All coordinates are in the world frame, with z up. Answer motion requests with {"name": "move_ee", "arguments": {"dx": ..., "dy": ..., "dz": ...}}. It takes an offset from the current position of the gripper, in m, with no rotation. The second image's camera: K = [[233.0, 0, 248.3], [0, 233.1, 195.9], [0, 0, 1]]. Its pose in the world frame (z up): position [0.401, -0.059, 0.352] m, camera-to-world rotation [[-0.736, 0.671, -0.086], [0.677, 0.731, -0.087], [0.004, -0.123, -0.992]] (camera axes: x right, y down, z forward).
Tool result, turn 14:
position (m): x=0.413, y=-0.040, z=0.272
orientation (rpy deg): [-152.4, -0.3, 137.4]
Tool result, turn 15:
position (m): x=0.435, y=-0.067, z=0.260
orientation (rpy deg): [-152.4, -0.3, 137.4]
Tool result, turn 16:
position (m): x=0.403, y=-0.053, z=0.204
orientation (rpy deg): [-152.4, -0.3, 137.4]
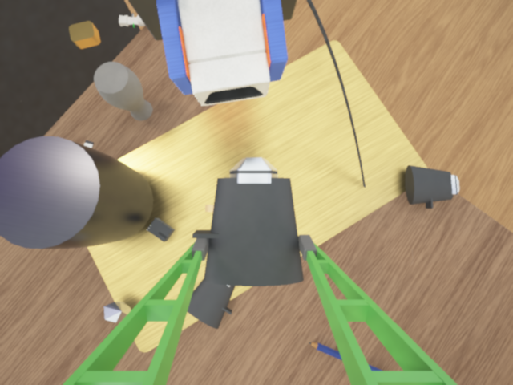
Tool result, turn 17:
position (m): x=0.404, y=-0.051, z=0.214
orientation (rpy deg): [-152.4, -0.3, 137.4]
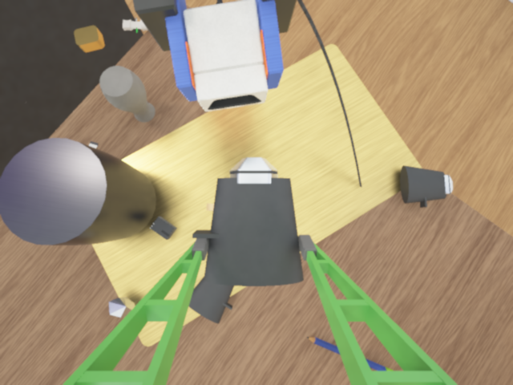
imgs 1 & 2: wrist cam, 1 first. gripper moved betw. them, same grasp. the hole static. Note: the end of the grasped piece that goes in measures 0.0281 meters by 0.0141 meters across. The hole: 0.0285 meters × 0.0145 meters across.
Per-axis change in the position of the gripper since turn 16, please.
x=0.001, y=0.002, z=0.010

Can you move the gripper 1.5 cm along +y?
{"name": "move_ee", "arguments": {"dx": 0.000, "dy": 0.015, "dz": 0.000}}

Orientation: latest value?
[-152.4, -0.3, 137.4]
